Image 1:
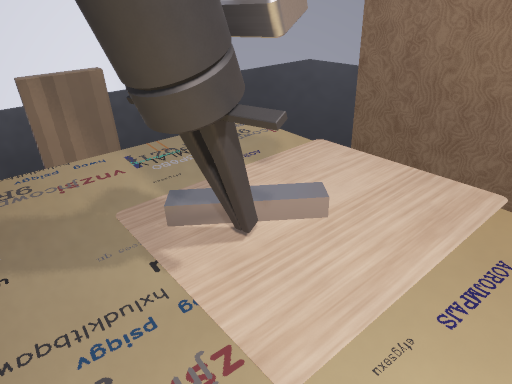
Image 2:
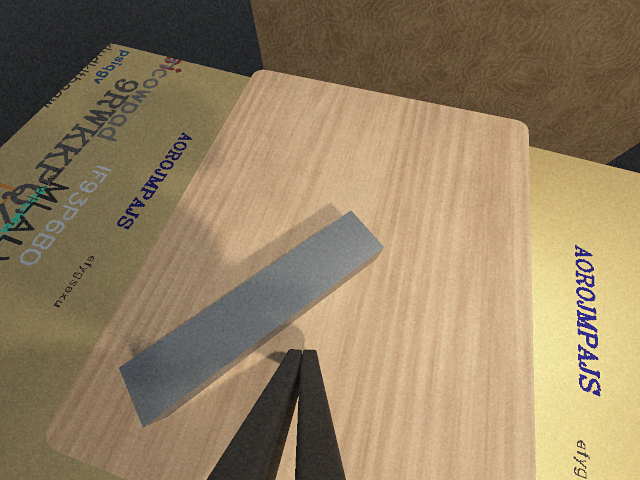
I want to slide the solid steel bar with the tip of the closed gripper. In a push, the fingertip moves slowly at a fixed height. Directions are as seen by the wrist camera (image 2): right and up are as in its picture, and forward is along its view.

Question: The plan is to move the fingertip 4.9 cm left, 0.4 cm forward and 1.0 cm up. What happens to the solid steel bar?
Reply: It slides, and turns clockwise by about 15° (seen from above).

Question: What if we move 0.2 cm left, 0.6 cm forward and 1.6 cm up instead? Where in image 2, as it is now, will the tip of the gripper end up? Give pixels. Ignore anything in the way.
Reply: [299, 331]

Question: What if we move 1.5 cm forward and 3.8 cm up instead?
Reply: [303, 291]

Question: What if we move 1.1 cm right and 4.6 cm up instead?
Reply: [322, 282]

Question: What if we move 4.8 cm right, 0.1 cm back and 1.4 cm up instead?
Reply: [388, 340]
